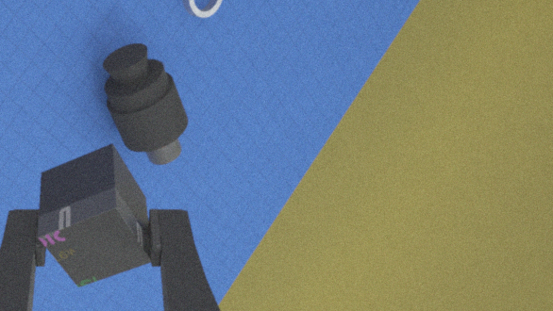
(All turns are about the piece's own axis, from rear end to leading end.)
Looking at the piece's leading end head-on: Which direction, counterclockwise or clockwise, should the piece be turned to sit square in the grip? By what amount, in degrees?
Counterclockwise, 27 degrees

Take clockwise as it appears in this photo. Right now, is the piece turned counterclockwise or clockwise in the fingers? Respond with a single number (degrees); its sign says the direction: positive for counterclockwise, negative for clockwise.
27

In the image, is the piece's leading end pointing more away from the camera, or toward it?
Away
